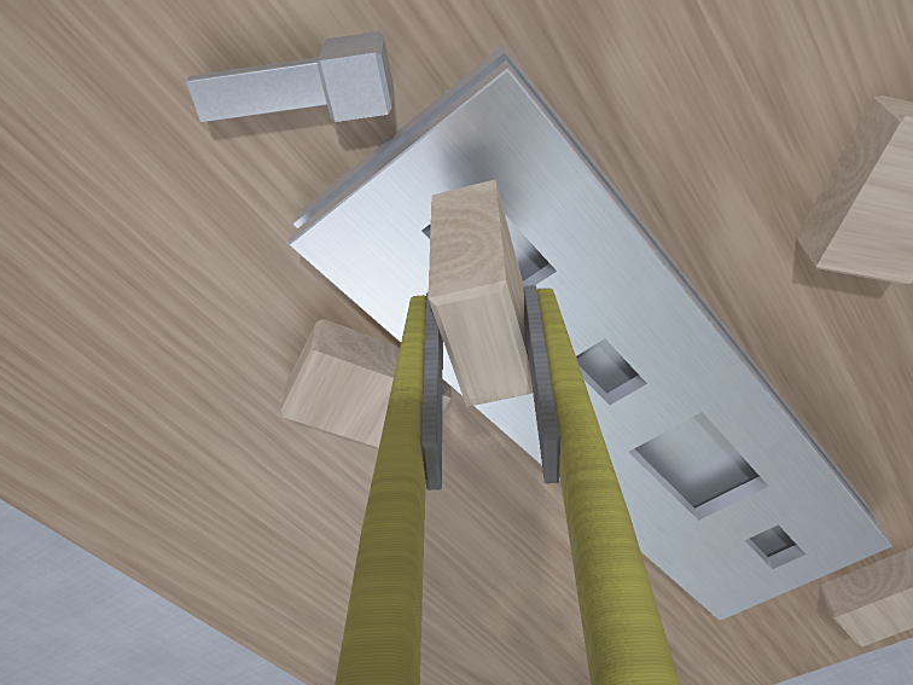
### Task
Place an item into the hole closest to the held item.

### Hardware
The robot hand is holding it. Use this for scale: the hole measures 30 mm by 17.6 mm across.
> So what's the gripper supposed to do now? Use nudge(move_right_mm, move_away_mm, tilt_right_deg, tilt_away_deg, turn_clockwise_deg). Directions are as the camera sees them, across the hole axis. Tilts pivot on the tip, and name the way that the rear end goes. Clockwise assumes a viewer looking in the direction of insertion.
nudge(2.4, 10.2, 1, 1, -25)
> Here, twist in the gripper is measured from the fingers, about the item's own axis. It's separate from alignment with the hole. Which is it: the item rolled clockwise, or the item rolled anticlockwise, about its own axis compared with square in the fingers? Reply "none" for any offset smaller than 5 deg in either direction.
Anticlockwise
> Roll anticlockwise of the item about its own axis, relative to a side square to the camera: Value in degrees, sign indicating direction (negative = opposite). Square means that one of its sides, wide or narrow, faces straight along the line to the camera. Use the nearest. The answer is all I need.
+11
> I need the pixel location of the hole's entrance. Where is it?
(490, 251)
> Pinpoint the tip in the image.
(478, 236)
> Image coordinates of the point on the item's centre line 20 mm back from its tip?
(481, 287)
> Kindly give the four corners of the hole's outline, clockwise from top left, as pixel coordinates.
(421, 230), (479, 186), (557, 271), (500, 309)
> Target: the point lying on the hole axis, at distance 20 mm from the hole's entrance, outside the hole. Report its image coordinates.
(495, 300)
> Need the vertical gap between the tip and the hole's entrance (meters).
0.0095
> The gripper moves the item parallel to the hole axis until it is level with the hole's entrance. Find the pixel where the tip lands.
(476, 215)
